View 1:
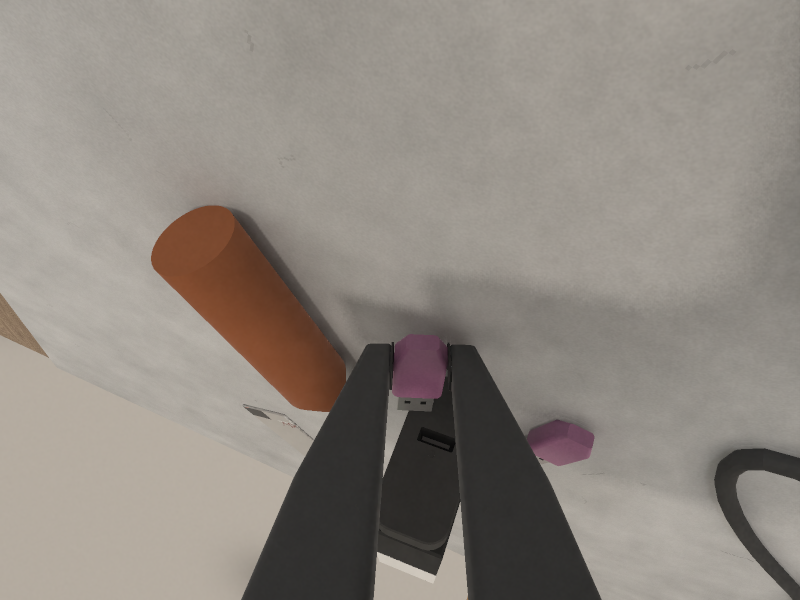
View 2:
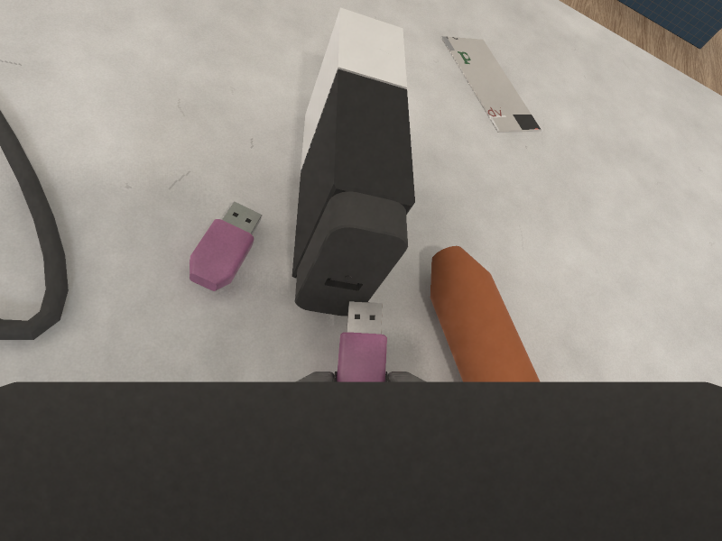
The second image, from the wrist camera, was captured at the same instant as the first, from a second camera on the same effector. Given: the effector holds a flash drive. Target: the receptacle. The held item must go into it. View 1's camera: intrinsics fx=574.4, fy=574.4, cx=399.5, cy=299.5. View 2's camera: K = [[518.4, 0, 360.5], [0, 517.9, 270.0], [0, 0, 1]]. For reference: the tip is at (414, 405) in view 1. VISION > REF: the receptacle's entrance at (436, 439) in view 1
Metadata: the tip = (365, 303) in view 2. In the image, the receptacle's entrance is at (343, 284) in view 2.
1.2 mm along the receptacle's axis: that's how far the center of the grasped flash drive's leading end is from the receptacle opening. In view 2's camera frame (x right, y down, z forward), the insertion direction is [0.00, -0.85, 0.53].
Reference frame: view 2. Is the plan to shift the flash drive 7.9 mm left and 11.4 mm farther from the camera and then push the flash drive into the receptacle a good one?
No. That move goes the wrong way. Swing the flash drive's back end 3° right and 10° closer to the camera, pivoting on its tip. Turn it 19° clockwise, as seen from its back end. Move the flash drive 7.9 mm left and 11.4 mm closer to the camera. Then push it straight in.

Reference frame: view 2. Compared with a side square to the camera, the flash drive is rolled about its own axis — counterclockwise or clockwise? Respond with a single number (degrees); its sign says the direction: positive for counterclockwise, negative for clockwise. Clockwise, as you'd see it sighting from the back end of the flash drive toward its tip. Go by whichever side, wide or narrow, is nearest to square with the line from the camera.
1

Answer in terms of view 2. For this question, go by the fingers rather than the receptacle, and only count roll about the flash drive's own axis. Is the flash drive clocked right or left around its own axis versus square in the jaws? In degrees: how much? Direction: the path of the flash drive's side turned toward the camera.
0°
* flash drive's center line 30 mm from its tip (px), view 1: (421, 355)
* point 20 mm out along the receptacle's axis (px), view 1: (439, 419)
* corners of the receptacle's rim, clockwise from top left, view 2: (327, 277), (363, 284), (358, 291), (323, 285)
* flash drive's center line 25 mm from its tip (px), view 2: (361, 373)
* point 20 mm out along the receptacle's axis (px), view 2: (342, 338)
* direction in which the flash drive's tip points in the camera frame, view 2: [0.06, -0.92, 0.38]
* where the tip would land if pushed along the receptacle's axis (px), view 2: (365, 300)
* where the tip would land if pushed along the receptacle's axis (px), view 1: (414, 406)

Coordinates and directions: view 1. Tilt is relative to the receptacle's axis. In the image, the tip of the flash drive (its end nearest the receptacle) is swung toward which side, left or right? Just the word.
left

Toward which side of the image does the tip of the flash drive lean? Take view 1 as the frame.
Left
